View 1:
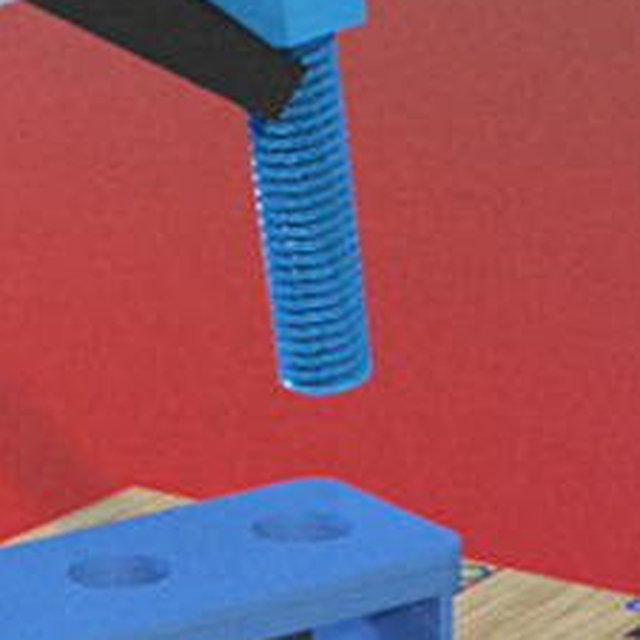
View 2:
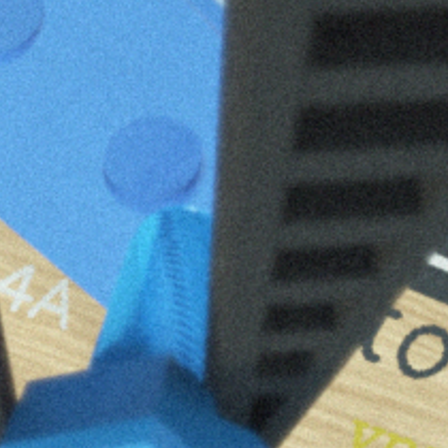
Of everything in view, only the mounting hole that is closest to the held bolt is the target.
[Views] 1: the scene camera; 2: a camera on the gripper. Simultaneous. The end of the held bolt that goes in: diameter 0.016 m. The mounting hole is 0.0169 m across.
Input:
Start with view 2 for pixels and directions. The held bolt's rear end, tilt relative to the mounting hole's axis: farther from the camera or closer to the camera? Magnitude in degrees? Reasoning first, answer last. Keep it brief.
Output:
Tip at (182, 255)
50 mm back along its center line: (145, 415)
If it were straight, that would be at (229, 436)
The difference has a component of 36.9 px closer to the camera
At about 7.64 px/mm, that's 36.9 / 7.64 = 4.8 mm
Its rear end leans asin(4.8 / 50) = 6° that way, so its tip points farther from the camera
Answer: Closer, 6 degrees
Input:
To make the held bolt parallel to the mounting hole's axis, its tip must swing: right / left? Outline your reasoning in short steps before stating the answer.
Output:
Tip at (182, 255)
50 mm back along its center line: (145, 415)
If it were straight, that would be at (229, 436)
The difference has a component of 75.1 px left
At about 9.0 px/mm, that's 75.1 / 9.0 = 8.3 mm
Its rear end leans asin(8.3 / 50) = 10° that way, so its tip points right
Answer: Left
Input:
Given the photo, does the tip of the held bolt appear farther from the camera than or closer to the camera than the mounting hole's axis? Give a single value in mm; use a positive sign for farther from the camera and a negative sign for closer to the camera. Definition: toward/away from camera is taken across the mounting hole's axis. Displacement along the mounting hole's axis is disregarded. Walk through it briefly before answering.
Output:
View 2: tip at (182, 255), mounting hole at (155, 167)
View 1: tip at (325, 374), mounting hole at (302, 526)
Let g be the gap along the axis, d the offset away from view 2's camera, and s the offset to the right in view 2
s ≈ 0.8 mm
In view 2 it looks 13.2 mm out along the axis: 0.35 g + 0.94 d - 0.01 s = 13.2
In view 1 it looks 25.1 mm out along the axis: 0.94 g + 0.01 d + 0.33 s = 25.1
Solving: g = 26.4 mm, d = 4.2 mm
Answer: 4.2
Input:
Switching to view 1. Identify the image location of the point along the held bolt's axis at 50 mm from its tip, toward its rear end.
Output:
(292, 93)
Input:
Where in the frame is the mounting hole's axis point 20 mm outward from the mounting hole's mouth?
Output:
(300, 412)
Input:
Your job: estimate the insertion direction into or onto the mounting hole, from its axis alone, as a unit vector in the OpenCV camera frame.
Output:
[0.00, 0.95, 0.32]
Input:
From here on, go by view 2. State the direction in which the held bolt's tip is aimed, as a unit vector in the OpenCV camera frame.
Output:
[0.06, -0.47, 0.88]
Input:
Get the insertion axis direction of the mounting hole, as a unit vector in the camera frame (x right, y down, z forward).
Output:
[-0.12, -0.51, 0.85]
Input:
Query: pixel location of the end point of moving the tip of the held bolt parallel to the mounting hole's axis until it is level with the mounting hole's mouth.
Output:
(166, 190)
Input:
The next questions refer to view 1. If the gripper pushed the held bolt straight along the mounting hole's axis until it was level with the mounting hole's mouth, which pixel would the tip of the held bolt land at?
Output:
(328, 524)
